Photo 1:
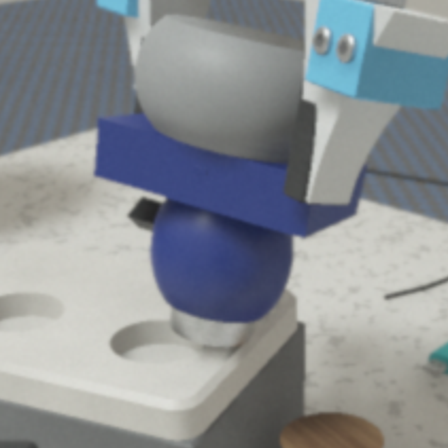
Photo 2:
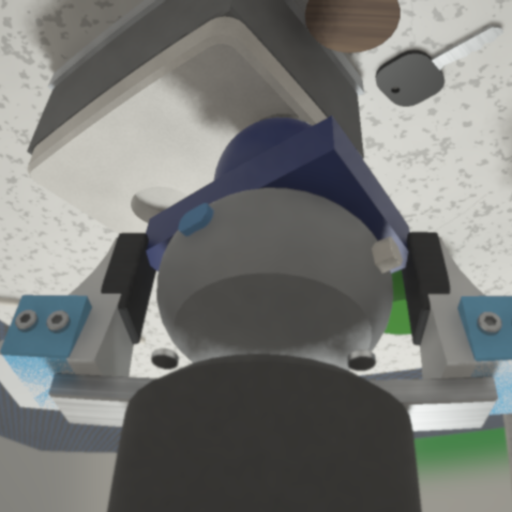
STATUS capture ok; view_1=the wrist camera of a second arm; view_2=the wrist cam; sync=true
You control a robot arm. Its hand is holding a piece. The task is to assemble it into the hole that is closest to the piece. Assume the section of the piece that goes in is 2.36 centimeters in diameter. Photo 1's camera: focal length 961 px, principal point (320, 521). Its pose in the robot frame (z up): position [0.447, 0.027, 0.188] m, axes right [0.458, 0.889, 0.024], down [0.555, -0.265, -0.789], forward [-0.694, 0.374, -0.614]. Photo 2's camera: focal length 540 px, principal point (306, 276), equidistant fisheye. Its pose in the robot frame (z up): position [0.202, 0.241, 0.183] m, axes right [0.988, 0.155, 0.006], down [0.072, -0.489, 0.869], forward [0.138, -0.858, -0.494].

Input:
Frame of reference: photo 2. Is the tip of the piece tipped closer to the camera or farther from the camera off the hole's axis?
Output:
farther

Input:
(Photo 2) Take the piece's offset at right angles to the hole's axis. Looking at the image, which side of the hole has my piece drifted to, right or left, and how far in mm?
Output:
Right, 7.4 mm

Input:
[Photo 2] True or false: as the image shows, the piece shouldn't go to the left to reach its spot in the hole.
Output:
False

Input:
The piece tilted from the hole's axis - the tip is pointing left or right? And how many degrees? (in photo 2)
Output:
right, 1°

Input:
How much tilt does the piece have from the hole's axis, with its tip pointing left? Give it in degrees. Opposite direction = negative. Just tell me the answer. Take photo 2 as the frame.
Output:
-1

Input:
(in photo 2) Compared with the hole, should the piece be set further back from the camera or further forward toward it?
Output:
Further back

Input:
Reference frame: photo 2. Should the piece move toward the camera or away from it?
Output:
away

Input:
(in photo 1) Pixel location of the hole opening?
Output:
(157, 340)

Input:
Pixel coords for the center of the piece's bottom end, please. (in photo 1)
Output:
(210, 331)

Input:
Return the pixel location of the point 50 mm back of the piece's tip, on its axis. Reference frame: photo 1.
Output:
(238, 148)

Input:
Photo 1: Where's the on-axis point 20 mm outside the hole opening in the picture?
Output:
(151, 274)

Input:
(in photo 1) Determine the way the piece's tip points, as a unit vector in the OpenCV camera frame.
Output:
[-0.20, 0.85, 0.49]

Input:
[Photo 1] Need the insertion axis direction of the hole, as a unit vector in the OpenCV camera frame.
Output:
[-0.02, 0.79, 0.61]

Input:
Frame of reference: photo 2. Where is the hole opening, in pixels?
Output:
(259, 162)

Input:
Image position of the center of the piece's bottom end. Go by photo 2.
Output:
(283, 143)

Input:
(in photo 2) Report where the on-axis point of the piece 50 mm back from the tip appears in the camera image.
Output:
(276, 253)

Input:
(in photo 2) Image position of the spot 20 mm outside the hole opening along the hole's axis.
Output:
(256, 209)

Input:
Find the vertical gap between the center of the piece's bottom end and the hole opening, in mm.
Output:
2.9 mm

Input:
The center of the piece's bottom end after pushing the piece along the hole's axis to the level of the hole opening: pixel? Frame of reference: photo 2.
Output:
(283, 136)

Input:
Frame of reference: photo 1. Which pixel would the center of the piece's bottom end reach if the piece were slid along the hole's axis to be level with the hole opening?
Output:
(211, 341)
